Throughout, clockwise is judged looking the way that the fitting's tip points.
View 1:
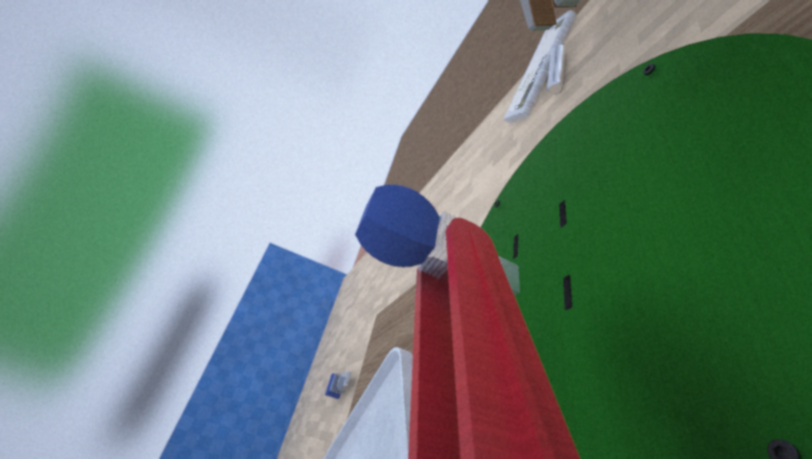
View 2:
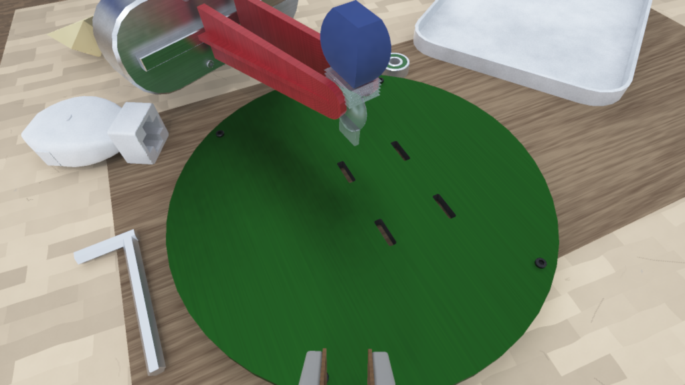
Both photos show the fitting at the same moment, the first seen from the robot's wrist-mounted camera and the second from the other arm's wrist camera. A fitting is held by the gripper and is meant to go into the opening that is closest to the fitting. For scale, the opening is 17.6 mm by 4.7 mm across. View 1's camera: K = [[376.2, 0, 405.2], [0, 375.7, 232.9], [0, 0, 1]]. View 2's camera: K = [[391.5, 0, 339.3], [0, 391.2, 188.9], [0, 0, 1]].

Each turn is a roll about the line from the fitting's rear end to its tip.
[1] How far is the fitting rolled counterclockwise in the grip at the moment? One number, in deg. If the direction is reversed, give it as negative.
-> -11.3
